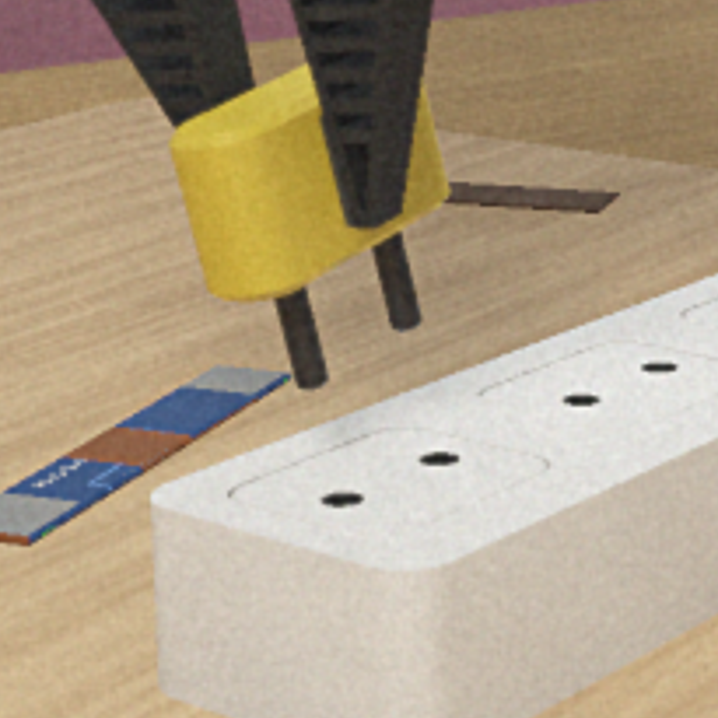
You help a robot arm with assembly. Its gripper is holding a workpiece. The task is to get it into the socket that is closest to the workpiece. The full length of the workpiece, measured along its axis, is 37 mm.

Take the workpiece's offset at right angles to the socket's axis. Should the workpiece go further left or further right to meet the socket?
right

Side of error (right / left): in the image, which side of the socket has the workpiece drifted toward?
Left

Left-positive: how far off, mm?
3.5 mm

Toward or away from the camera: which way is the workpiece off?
Away from the camera

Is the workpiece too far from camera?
Yes

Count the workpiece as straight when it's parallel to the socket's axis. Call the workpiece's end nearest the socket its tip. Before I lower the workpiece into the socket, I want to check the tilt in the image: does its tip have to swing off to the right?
No

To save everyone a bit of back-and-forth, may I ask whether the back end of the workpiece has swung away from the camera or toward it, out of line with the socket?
Toward

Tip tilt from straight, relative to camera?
3° away from the camera.

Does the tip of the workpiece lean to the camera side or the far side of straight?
It leans to the far side, by 3°.
